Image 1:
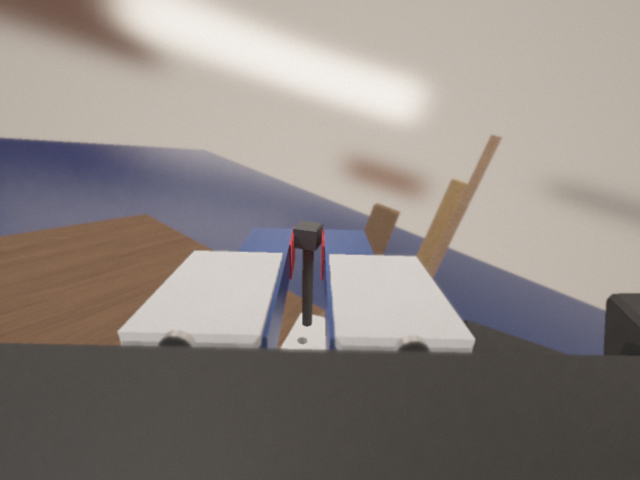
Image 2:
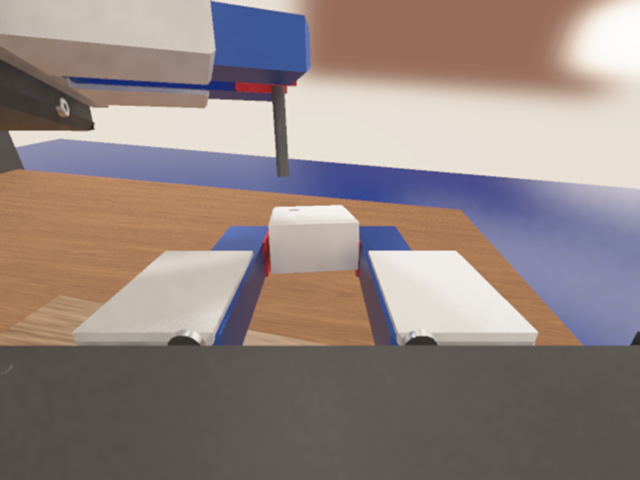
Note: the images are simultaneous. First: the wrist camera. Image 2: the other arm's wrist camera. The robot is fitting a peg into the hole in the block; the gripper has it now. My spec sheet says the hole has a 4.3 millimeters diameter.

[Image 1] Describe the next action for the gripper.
Move the peg 1 mm to the left and 4 mm further from the camera. Then guide it straight in.
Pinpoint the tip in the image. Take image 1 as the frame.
[307, 323]
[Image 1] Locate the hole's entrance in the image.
[302, 340]
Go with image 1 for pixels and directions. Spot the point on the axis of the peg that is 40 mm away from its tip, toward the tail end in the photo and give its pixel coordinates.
[308, 226]
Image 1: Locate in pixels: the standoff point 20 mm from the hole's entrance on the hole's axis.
[304, 299]
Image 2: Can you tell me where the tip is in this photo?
[283, 176]
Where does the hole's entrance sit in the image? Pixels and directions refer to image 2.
[293, 209]
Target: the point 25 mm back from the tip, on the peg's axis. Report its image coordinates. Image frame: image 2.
[278, 93]
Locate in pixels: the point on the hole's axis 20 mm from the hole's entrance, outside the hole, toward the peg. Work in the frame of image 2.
[291, 149]
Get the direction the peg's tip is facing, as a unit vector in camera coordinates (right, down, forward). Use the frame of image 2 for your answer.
[0.03, 0.96, 0.26]
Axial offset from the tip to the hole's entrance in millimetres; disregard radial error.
11 mm
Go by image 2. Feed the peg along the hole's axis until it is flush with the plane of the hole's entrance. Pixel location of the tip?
[284, 211]
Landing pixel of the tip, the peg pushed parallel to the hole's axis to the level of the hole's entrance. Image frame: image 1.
[305, 346]
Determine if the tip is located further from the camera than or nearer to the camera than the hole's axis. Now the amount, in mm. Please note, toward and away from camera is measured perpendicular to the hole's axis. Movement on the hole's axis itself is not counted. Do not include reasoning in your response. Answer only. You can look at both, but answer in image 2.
nearer, 2 mm
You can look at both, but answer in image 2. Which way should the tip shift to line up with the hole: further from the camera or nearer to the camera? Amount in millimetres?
further, 2 mm
